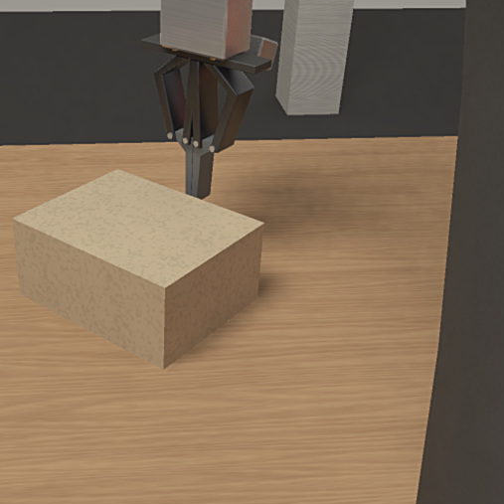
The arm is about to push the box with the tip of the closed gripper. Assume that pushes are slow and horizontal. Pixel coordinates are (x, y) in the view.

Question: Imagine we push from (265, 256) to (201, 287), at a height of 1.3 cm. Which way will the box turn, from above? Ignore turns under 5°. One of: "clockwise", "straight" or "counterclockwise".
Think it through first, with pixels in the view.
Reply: In the view, it goes mostly left.
The center of mass is at (138, 259). Projected to the push's height, it's at (138, 282).
The push's line passes below the center of mass.
Pushing left, below the center of mass, turns it clockwise.
Answer: clockwise
